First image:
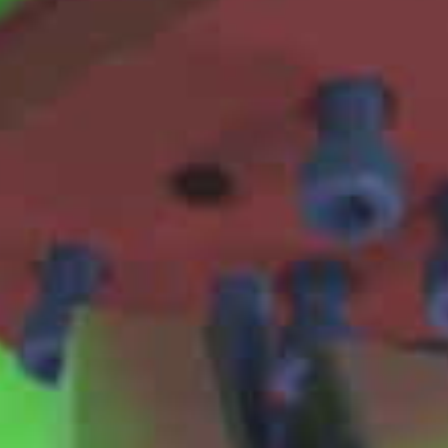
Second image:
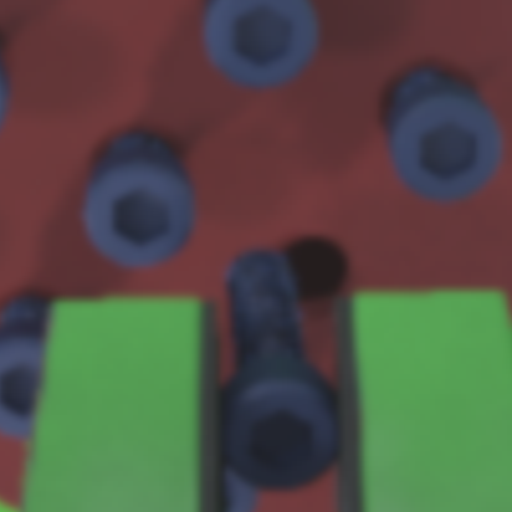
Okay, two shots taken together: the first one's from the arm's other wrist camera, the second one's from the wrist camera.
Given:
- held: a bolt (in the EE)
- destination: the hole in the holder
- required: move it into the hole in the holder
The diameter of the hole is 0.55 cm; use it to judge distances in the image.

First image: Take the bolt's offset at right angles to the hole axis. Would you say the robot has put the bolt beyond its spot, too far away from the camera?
Yes

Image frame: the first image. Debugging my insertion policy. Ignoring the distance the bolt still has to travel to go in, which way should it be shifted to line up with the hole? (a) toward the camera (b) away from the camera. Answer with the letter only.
a

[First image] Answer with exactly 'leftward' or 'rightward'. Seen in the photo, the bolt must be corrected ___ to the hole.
leftward

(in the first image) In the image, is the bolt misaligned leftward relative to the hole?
No
